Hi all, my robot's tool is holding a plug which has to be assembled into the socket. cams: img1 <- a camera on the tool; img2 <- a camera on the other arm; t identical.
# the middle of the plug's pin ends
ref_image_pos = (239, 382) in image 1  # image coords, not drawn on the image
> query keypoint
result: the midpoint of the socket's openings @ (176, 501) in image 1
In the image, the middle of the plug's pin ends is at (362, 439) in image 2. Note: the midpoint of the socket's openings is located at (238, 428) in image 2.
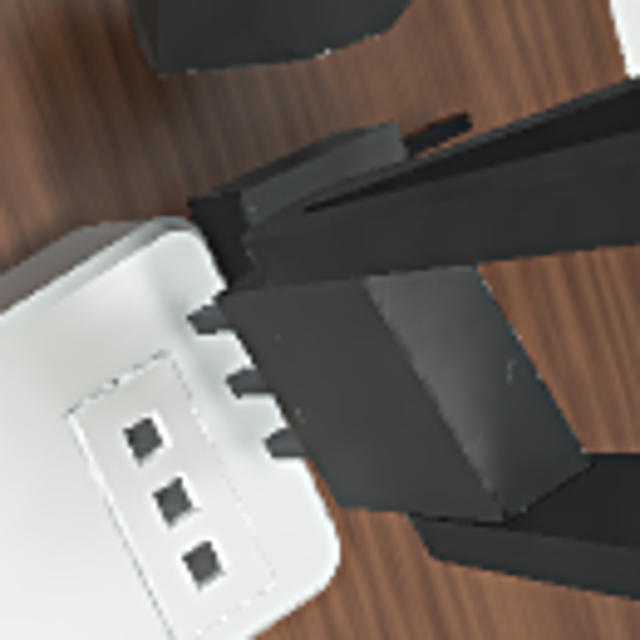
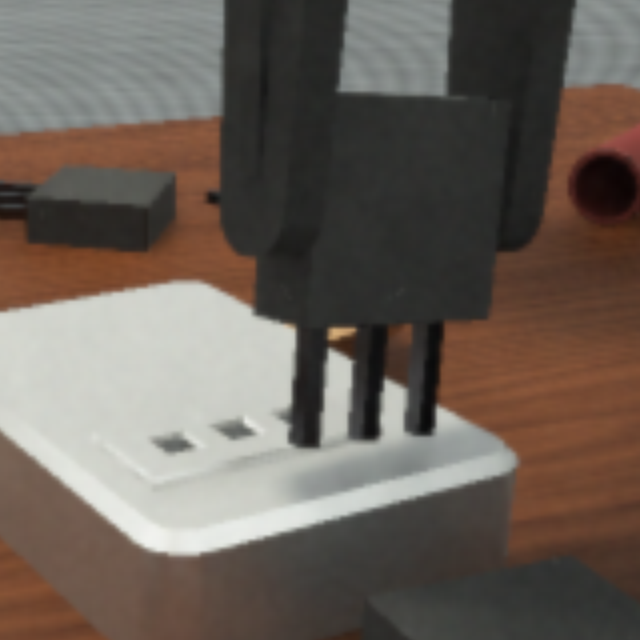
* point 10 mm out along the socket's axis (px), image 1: (242, 510)
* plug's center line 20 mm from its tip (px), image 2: (378, 253)
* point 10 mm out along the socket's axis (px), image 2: (241, 344)
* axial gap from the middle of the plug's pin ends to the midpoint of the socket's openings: 1.5 mm
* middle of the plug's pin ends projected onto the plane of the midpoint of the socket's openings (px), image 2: (361, 452)
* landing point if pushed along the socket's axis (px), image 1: (229, 382)
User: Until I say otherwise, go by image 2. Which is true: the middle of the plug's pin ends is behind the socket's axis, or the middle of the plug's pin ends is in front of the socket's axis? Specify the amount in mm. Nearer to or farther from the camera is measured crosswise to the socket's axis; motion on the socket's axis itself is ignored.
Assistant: in front, 4.6 mm
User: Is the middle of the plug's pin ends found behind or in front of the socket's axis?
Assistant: in front
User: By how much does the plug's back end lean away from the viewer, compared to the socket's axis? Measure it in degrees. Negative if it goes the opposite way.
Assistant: 11
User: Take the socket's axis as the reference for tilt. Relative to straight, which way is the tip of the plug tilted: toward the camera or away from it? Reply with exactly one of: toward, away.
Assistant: toward
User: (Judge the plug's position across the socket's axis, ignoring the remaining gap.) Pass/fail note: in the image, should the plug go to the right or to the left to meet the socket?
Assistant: To the left
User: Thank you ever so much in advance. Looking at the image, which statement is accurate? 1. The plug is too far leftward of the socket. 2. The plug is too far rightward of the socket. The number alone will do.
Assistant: 2
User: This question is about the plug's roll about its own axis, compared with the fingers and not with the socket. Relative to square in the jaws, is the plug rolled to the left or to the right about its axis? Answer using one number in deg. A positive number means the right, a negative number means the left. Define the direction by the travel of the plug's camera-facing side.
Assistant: 0
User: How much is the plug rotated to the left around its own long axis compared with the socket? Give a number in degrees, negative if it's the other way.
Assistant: -2
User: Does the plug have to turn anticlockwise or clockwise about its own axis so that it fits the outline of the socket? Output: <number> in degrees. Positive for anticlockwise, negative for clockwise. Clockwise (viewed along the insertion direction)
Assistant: -2
